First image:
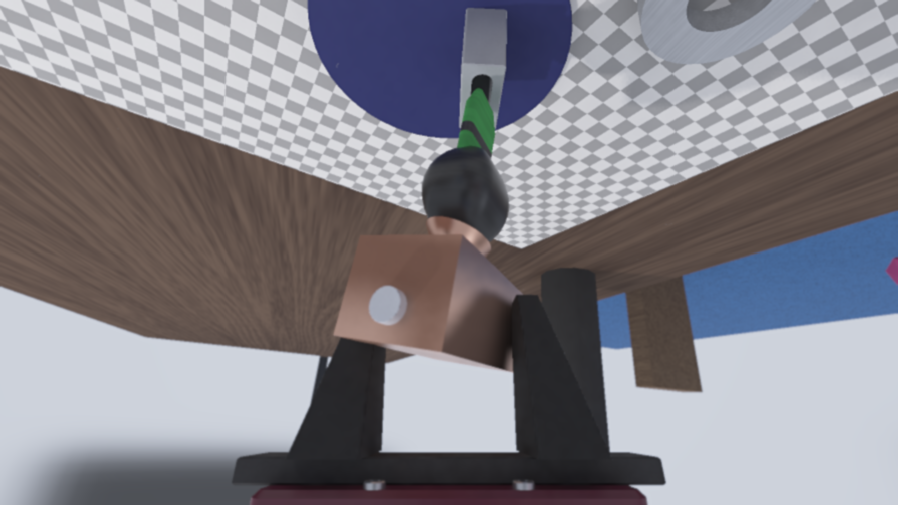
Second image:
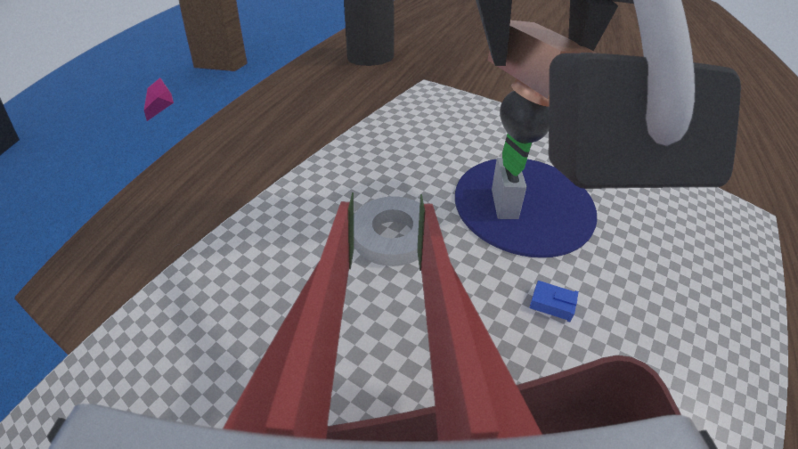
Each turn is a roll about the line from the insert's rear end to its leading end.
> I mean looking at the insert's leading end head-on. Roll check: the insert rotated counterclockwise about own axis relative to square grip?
No
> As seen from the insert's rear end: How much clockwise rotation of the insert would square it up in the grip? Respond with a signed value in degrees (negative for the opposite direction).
26
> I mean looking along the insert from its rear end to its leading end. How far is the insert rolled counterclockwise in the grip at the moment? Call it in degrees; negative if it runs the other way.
26
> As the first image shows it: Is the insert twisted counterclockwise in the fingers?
Yes
